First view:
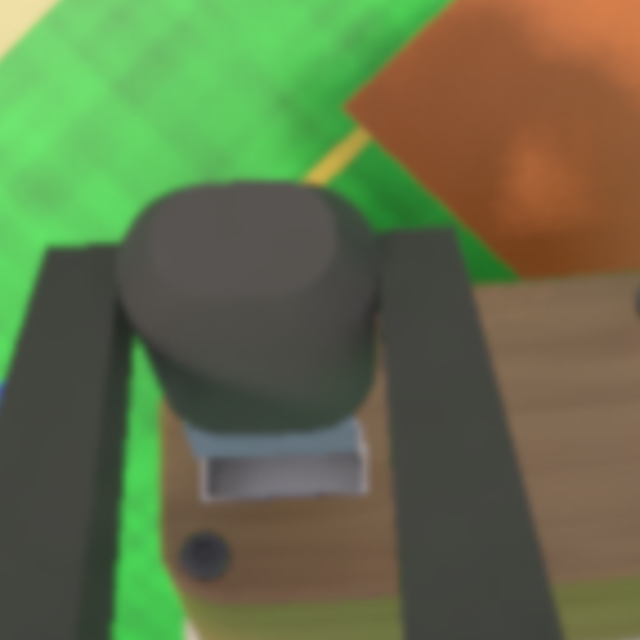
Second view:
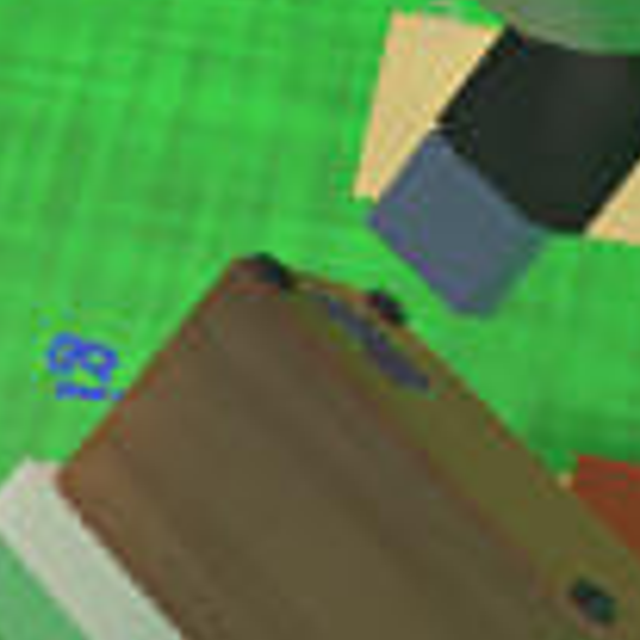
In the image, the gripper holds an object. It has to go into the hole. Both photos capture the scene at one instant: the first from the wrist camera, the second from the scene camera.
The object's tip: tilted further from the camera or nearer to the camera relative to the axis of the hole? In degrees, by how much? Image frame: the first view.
Further, 7 deg
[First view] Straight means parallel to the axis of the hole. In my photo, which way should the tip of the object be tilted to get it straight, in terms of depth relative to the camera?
Toward the camera
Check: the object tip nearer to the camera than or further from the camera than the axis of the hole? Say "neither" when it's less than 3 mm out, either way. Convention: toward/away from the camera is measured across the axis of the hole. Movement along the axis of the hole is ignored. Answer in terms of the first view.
neither
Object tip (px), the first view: (274, 402)
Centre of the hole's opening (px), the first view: (283, 444)
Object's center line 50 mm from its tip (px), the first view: (242, 238)
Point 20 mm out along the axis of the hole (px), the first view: (271, 377)
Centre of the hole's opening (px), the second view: (374, 343)
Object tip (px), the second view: (436, 271)
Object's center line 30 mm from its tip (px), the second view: (589, 71)
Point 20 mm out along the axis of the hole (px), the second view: (483, 214)
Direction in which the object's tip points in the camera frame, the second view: [-0.57, 0.77, 0.28]
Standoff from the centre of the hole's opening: 11.2 mm
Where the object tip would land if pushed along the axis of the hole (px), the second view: (375, 343)
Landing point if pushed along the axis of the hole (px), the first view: (280, 438)
